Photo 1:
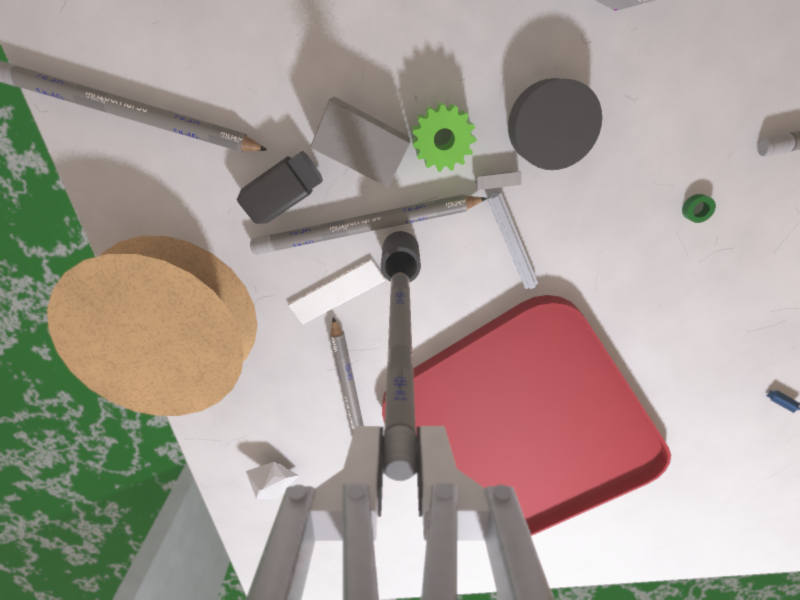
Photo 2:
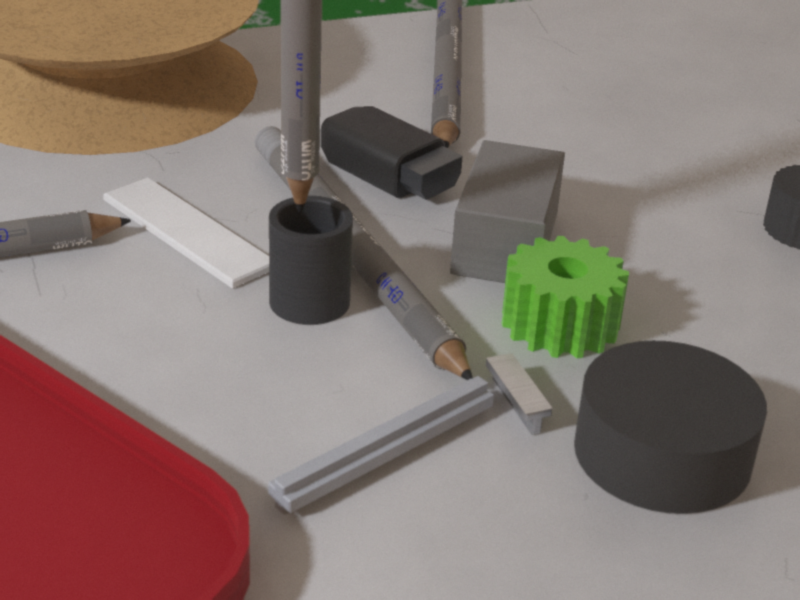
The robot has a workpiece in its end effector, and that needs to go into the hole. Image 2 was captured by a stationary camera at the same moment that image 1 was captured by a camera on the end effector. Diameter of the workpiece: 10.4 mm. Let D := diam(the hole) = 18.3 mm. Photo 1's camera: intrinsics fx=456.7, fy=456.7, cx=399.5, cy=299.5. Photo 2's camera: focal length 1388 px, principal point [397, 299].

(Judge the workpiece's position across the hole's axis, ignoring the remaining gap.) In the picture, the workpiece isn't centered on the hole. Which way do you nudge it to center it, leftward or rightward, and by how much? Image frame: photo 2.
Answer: Rightward, 3.0 mm
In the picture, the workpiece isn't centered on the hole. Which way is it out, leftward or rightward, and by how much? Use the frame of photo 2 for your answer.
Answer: Leftward, 3.0 mm
